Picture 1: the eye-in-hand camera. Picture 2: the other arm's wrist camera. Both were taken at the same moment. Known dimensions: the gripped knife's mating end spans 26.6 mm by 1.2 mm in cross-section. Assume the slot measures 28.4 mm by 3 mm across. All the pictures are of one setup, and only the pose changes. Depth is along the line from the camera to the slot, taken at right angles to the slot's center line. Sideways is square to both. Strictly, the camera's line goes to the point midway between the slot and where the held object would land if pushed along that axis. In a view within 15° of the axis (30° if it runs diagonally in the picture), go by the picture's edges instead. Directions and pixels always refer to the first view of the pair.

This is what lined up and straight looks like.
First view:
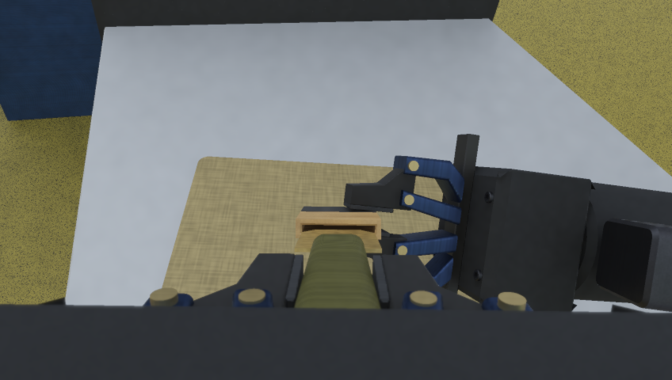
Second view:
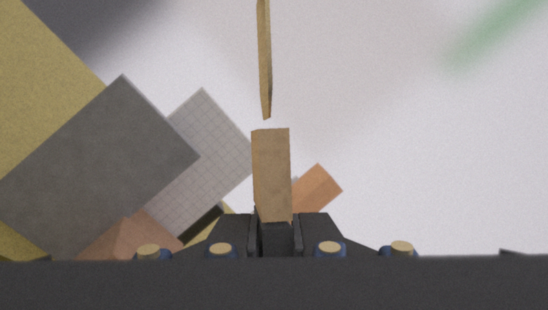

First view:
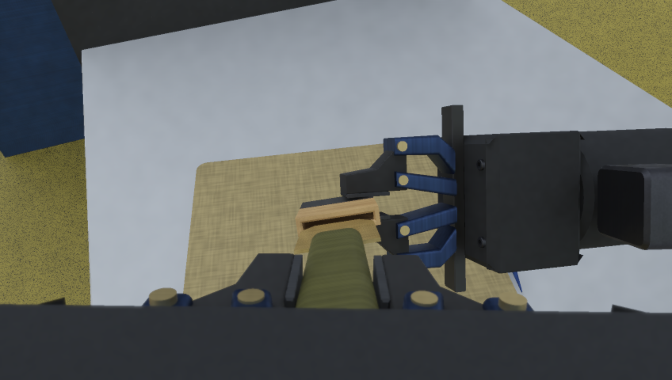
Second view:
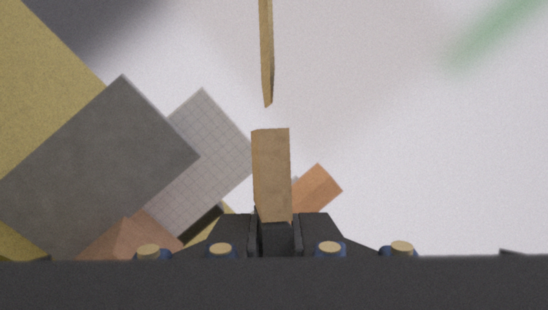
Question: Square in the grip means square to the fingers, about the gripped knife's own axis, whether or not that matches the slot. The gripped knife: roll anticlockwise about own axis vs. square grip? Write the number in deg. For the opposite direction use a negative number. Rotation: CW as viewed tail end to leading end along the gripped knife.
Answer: 9
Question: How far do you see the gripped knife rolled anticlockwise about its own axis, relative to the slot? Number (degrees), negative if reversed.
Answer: 0
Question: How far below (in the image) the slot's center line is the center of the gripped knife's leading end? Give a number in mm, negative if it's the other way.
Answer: -0.6
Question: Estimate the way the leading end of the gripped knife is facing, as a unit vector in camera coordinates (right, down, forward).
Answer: [0.00, -0.12, 0.99]

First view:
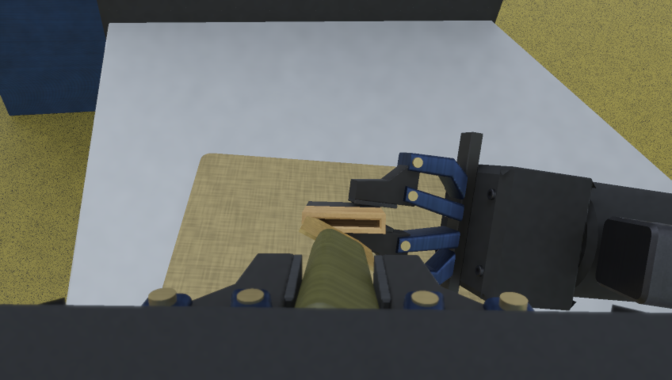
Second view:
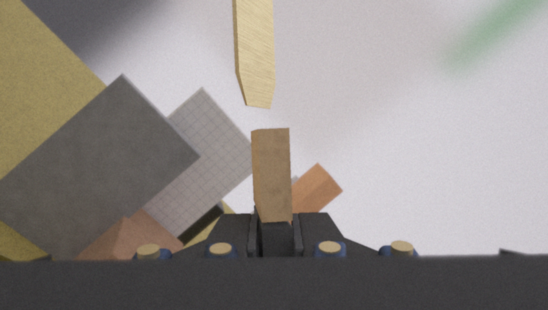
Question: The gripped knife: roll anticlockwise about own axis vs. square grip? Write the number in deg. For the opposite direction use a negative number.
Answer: -28
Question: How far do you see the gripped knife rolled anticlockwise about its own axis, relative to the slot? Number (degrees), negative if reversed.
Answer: -27
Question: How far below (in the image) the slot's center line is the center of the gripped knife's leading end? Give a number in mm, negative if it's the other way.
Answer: 1.9
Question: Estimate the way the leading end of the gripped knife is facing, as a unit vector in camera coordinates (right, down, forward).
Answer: [0.01, -0.08, 1.00]

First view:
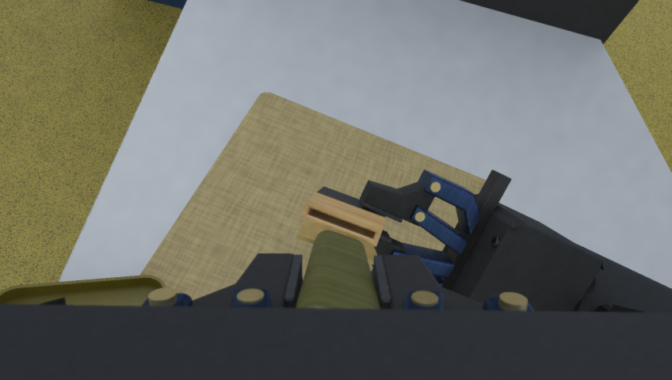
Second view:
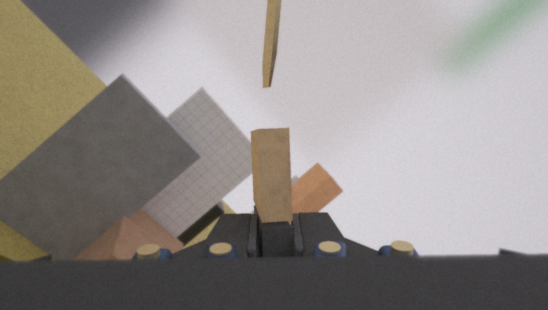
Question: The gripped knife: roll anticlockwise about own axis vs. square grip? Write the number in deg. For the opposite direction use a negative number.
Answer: -18
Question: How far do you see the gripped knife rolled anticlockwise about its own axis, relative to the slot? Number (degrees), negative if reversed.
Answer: 0
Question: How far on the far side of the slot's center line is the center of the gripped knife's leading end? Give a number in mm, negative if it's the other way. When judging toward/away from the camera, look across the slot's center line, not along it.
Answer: -0.3
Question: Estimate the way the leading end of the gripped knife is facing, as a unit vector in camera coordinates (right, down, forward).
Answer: [0.01, -0.08, 1.00]
